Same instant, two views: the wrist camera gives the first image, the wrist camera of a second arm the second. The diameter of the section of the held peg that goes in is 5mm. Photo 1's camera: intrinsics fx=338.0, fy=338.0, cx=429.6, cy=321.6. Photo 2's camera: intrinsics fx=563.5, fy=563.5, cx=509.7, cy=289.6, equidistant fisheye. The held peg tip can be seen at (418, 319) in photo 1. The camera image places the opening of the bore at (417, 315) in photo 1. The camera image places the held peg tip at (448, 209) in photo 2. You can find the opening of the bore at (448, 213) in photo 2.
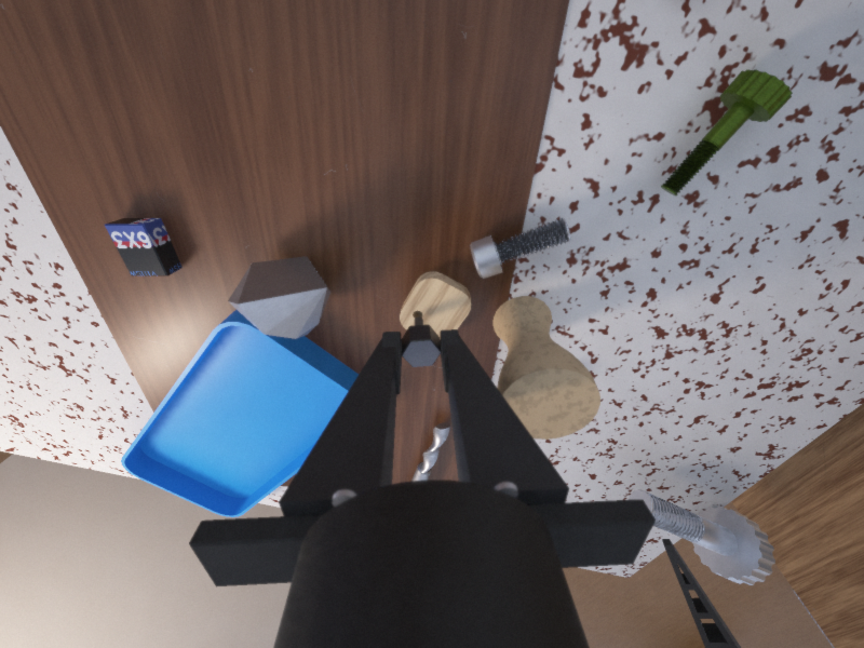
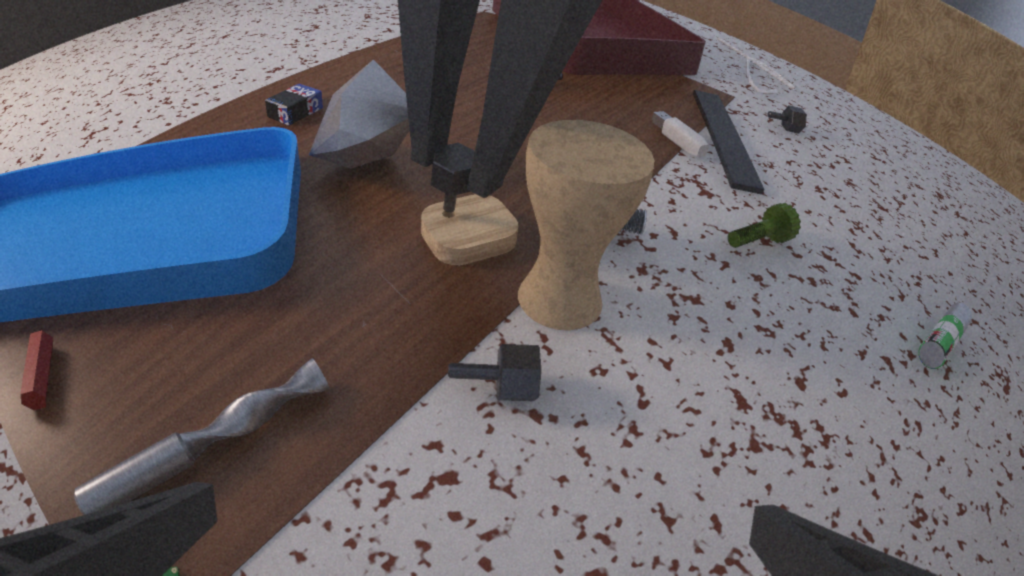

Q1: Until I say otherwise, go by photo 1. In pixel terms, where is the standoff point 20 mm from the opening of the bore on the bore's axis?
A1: (413, 335)
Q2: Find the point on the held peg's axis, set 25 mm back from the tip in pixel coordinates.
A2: (421, 349)
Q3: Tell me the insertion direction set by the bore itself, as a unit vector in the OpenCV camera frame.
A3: [0.07, -0.53, 0.85]
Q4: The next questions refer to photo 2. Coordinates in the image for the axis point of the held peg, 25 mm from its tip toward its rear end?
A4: (455, 163)
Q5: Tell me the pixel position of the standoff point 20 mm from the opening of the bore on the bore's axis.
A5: (450, 173)
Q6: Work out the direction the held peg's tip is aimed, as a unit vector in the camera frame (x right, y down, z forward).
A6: [-0.18, 0.61, 0.77]
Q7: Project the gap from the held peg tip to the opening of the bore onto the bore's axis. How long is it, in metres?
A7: 0.0031 m
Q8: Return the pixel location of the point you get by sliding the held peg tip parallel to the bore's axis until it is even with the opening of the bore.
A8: (448, 215)
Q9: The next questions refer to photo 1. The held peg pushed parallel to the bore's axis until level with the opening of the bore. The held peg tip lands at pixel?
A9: (419, 316)
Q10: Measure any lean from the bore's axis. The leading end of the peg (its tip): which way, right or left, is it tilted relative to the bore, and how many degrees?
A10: Left, 9°
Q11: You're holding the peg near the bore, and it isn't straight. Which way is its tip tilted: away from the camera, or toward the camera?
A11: toward
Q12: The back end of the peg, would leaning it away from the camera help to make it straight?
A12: No
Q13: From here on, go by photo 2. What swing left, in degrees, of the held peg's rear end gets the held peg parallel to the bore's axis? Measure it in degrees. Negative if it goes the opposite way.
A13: 4
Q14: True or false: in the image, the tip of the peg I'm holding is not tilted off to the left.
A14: False
